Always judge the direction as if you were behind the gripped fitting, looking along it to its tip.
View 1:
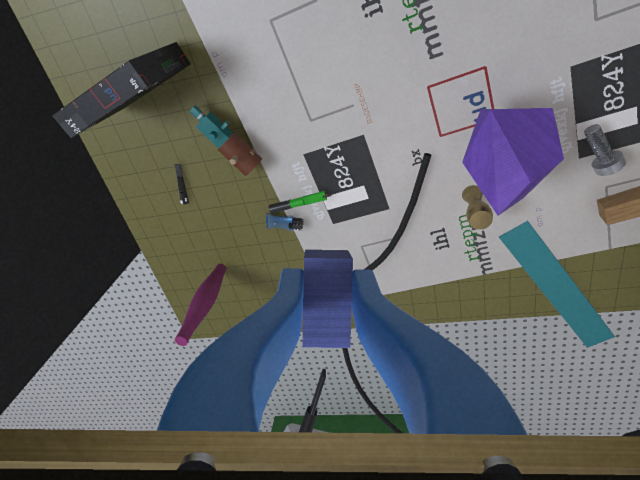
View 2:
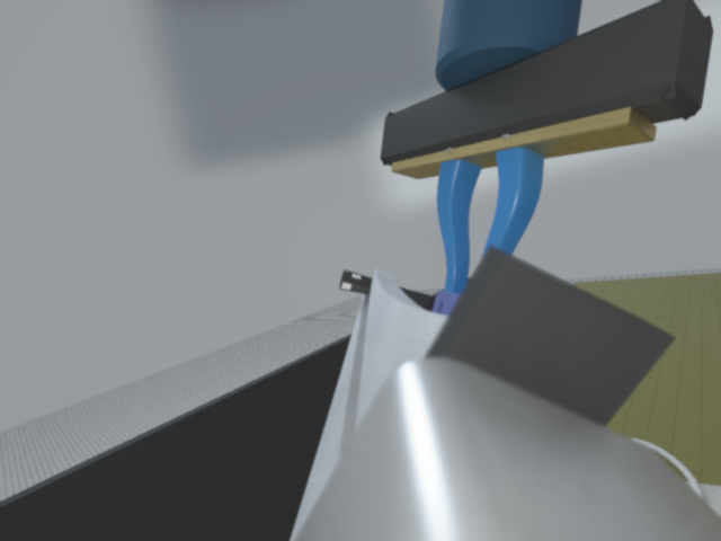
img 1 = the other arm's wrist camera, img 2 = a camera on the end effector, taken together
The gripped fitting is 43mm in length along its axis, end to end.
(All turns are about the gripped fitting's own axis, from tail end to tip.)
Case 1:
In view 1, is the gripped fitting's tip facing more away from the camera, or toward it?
toward

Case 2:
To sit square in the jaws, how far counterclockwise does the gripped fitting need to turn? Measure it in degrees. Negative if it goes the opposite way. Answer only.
-21
